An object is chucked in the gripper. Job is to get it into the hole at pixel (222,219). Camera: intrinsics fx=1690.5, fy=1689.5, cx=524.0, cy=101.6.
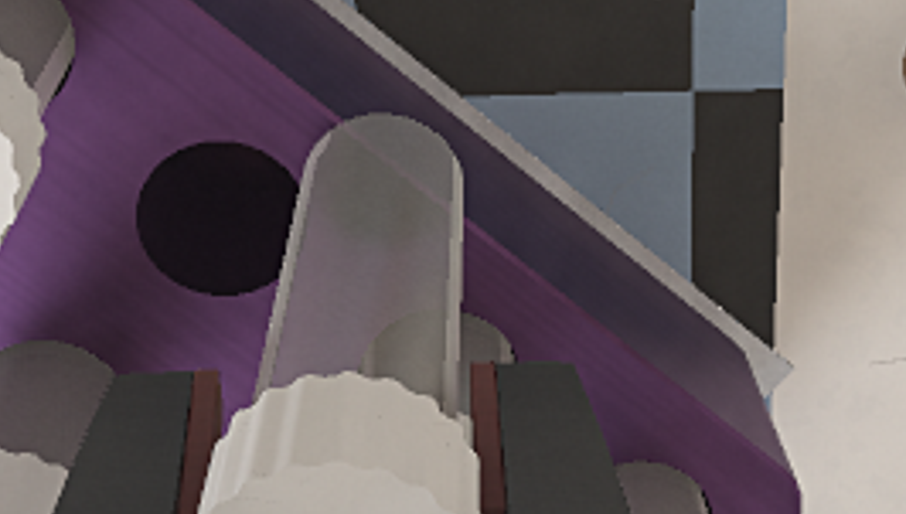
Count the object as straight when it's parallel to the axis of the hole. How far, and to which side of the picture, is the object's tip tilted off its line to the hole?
3° to the right
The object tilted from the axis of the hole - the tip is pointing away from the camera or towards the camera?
towards
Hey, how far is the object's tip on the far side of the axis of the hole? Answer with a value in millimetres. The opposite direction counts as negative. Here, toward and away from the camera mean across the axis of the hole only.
-7
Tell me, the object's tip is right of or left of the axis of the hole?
right
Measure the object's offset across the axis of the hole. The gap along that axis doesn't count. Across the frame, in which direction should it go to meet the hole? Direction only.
left
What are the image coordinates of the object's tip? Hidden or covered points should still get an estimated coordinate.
[383, 183]
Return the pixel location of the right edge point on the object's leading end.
[455, 192]
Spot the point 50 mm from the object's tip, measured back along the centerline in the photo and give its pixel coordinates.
[349, 457]
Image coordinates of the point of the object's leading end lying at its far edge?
[375, 245]
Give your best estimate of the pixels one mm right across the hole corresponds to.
9.2
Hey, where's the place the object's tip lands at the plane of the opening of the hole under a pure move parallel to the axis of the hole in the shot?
[383, 180]
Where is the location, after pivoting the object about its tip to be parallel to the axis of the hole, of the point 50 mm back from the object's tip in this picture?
[382, 423]
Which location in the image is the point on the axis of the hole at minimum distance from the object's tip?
[221, 222]
